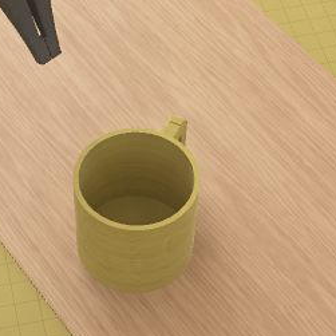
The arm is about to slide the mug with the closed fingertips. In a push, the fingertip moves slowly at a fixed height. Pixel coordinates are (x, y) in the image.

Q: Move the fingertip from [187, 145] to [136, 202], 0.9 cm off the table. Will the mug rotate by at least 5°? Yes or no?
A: Yes
